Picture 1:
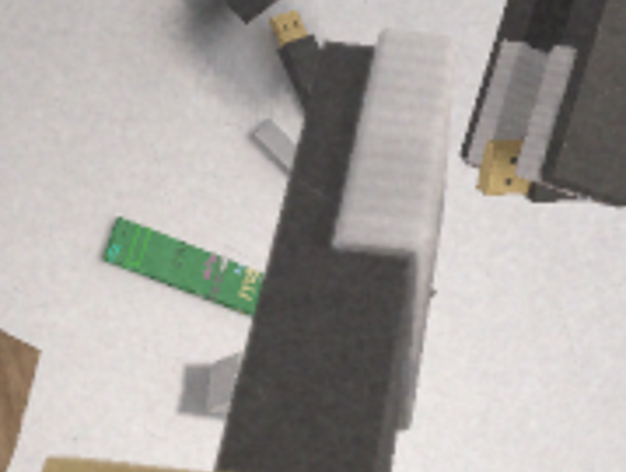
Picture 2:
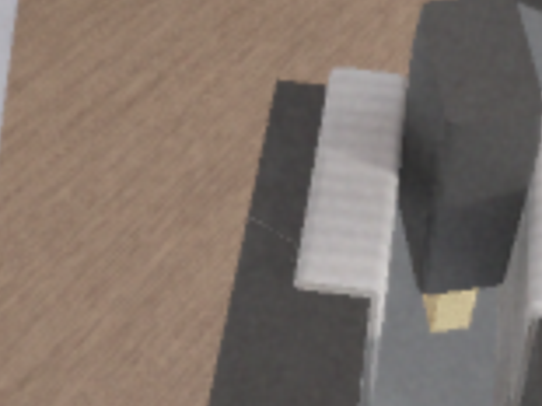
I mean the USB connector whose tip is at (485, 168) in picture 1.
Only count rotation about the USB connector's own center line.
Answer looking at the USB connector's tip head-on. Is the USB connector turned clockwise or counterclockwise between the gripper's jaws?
clockwise
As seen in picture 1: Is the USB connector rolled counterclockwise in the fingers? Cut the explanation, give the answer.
no
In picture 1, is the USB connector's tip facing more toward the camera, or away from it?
toward
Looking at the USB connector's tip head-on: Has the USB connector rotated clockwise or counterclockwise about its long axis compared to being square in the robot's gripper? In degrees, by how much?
clockwise, 16.4°
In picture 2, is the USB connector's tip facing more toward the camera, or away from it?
away
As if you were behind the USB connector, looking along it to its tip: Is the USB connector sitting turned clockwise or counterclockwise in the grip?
counterclockwise
